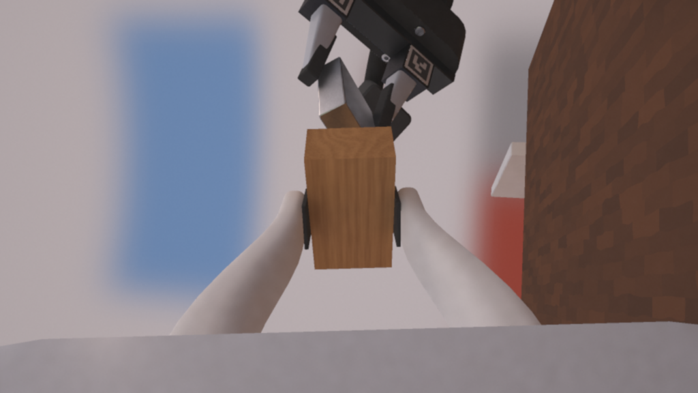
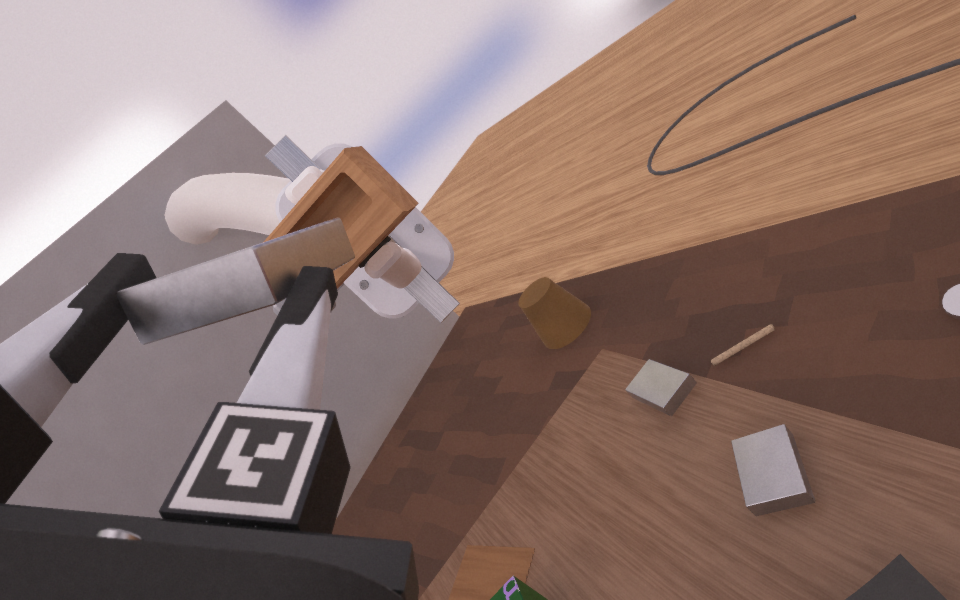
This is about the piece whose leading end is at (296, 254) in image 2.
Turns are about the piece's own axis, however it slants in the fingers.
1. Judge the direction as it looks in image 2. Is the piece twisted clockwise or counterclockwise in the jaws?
Counterclockwise
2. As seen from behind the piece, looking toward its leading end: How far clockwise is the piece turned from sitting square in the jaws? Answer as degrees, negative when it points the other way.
-21
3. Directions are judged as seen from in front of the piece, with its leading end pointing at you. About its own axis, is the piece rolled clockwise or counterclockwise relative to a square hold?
Clockwise
